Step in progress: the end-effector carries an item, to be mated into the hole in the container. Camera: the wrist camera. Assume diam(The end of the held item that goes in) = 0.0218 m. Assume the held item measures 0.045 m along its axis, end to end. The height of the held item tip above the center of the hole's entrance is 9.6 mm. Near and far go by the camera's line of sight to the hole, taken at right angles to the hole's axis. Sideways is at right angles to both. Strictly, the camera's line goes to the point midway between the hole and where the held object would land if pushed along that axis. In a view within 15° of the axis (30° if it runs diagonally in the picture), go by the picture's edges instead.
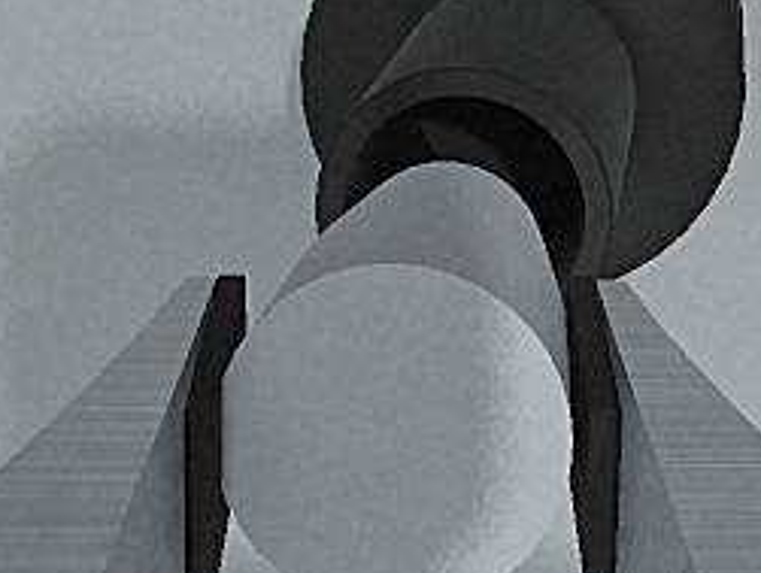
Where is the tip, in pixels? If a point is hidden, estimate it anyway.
[445, 258]

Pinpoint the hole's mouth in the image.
[463, 214]

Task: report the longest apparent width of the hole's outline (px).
245 px

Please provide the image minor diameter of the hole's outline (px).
233 px

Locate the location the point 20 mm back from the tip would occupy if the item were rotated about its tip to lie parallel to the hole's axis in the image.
[409, 341]

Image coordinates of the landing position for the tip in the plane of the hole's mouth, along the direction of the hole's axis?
[459, 225]

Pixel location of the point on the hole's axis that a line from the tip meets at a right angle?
[448, 247]

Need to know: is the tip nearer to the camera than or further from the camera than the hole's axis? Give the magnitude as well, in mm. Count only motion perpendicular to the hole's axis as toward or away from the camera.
Further, 1.0 mm

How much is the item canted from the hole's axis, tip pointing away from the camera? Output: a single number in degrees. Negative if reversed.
4

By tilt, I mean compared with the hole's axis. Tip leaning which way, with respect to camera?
Away from the camera.

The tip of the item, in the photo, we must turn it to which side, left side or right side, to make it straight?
right

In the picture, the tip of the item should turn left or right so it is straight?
right
